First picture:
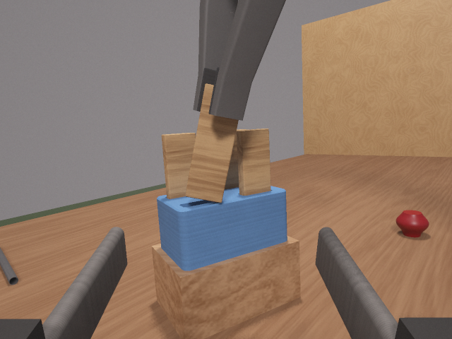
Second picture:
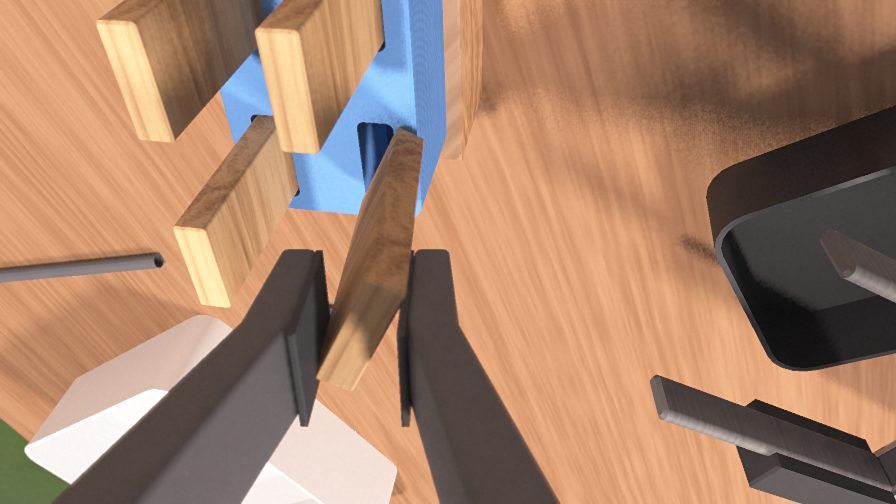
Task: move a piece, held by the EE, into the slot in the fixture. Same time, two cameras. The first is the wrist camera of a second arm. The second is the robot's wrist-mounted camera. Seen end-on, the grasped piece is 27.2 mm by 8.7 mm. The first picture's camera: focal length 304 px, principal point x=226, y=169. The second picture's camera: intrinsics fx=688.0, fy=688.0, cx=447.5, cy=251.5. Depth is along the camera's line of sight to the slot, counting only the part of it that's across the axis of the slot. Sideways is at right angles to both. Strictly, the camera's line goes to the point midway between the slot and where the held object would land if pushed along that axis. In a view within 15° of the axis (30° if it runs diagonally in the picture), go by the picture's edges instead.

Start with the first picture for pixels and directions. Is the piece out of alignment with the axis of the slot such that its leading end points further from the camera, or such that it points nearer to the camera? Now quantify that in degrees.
further, 4°

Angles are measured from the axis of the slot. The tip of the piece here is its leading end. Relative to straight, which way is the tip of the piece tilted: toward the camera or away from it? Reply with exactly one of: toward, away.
away

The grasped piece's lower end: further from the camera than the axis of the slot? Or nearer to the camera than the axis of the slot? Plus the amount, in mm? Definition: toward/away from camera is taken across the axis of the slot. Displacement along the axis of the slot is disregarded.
nearer, 4.3 mm

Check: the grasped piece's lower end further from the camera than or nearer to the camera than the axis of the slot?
nearer

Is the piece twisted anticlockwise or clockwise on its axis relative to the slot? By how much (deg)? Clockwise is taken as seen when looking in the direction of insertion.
clockwise, 27°

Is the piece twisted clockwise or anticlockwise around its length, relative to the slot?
clockwise

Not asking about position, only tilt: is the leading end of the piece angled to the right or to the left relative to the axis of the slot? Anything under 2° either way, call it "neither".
left

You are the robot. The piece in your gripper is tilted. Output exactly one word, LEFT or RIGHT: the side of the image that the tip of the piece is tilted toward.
LEFT

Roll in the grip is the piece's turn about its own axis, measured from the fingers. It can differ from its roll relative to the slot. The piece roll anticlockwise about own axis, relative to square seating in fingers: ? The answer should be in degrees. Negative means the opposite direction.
-27
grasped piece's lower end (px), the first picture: x=203, y=198
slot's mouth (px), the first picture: x=199, y=202
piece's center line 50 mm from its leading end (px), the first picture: x=216, y=132
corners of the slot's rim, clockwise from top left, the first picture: x=178, y=204, x=213, y=198, x=220, y=200, x=184, y=207
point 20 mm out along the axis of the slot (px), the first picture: x=197, y=176
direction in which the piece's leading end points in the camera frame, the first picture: [-0.20, 0.96, 0.19]
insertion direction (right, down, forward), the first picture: [0.06, 0.99, 0.14]
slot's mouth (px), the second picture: x=379, y=165
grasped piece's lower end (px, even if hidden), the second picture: x=392, y=171
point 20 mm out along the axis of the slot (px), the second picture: x=361, y=205
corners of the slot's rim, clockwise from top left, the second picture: x=355, y=121, x=392, y=124, x=400, y=205, x=366, y=202
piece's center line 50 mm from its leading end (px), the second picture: x=374, y=257
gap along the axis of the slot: 4.2 mm
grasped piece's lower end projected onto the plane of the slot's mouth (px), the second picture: x=395, y=163
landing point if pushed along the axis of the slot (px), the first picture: x=203, y=203

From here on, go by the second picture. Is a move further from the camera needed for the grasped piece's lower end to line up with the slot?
yes

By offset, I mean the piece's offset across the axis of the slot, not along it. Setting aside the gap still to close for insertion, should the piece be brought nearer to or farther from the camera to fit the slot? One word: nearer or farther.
farther
